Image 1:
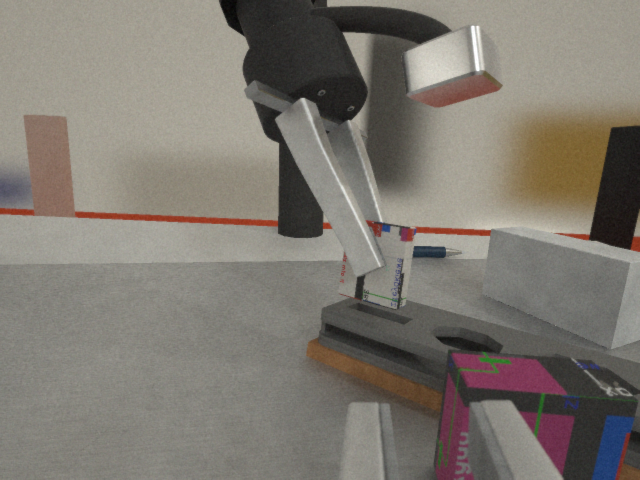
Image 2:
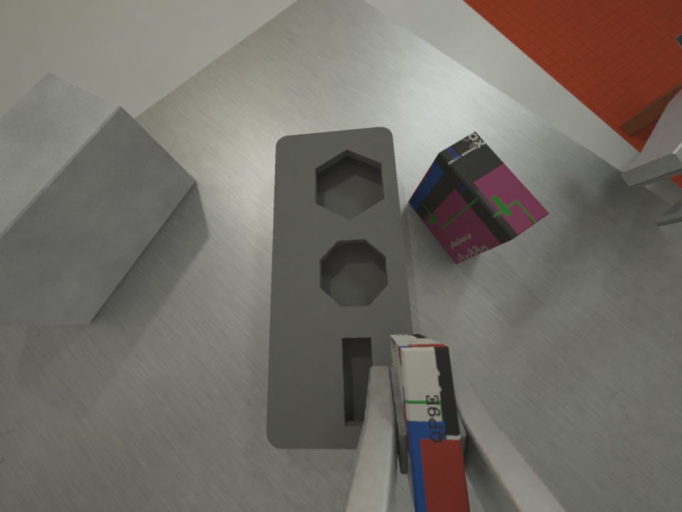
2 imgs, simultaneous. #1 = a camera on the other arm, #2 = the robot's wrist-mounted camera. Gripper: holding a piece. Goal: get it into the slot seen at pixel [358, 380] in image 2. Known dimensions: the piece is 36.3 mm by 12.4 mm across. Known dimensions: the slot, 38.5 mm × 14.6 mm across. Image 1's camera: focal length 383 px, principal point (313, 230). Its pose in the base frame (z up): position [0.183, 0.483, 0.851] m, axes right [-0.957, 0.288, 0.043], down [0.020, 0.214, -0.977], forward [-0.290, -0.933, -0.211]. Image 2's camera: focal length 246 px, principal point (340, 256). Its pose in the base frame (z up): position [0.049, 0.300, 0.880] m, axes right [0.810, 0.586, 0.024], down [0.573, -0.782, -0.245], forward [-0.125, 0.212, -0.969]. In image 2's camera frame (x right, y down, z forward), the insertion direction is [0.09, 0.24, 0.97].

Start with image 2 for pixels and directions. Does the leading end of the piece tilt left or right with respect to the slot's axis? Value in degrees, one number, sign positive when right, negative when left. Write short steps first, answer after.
Leading end at (408, 379)
30 mm back along its center line: (421, 404)
If it were straight, that would be at (425, 403)
The difference has a component of 4.0 px left
At about 3.39 px/mm, that's 4.0 / 3.39 = 1.2 mm
Its tail end leans asin(1.2 / 30) = 2° that way, so its leading end points right
Final answer: 2
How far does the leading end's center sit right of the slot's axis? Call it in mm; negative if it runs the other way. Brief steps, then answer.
Leading end at (408, 379), slot at (358, 380)
Gap along the axis ≈ 12.9 mm
Pushed straight in, it lands at (403, 372)
Its miss has a component of 45.5 px right
Scale that way ≈ 2.13 px/mm
Offset = 45.5 / 2.13 = 21.4 mm
Final answer: 21.4
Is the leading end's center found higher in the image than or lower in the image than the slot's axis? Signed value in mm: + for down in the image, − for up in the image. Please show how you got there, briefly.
Leading end at (408, 379), slot at (358, 380)
Gap along the axis ≈ 12.9 mm
Pushed straight in, it lands at (403, 372)
Its miss has a component of 8.4 px up in the image
Scale that way ≈ 2.3 px/mm
Offset = 8.4 / 2.3 = 3.7 mm
Final answer: -3.7
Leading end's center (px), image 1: (370, 300)
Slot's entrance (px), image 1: (379, 312)
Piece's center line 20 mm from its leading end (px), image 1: (375, 266)
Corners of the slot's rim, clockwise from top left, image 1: (346, 306), (357, 302), (413, 319), (404, 324)
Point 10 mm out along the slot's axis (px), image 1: (381, 297)
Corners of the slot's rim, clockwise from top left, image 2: (341, 338), (370, 337), (376, 426), (344, 426)
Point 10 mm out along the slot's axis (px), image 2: (357, 385)
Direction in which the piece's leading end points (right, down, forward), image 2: [0.13, 0.23, 0.97]
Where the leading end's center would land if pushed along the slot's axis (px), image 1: (367, 322)
